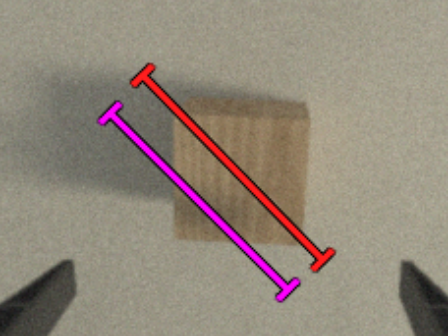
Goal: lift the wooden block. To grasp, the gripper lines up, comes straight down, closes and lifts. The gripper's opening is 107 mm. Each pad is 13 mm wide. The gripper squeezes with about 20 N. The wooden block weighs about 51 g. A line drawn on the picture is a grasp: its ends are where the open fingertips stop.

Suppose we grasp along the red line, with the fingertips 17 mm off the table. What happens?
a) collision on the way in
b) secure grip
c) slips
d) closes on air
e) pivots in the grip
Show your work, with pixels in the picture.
Open fingertips: [142, 75] and [322, 259]
Way in: clear.
The fingers overlap it by 18 mm from their tips.
Width at the pads: 69 mm
Once gripped, the pads press on it head-on.
Weight: about 51 g
Center of mass: [243, 167], 4 mm horizontally from the middle of where it's gripped
The pads can hold that.
Answer: b
